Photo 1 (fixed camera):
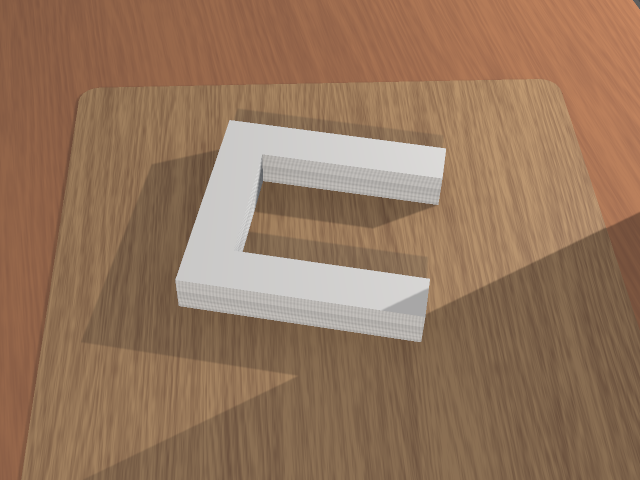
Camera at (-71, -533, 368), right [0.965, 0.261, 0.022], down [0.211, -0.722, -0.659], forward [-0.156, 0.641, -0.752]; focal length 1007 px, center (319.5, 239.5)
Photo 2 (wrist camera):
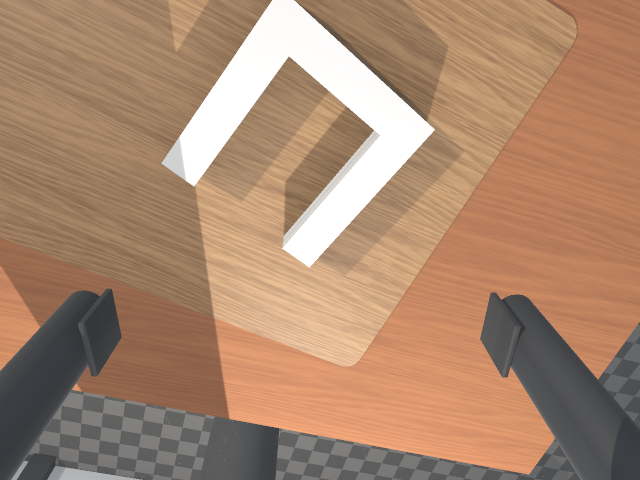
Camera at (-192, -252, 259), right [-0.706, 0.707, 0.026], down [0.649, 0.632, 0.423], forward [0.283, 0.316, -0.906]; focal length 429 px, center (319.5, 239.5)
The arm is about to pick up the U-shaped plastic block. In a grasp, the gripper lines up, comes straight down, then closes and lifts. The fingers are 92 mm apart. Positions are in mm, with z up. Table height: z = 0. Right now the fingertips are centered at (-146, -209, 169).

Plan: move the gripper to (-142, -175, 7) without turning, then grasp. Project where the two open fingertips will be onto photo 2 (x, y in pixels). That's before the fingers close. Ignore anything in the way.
(266, 196) and (414, 199)

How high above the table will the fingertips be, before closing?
7 mm

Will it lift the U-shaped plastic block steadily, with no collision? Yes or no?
Yes

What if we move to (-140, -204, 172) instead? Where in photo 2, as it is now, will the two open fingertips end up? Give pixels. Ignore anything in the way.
(115, 343) and (479, 345)

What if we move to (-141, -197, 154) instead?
(163, 318) and (474, 320)
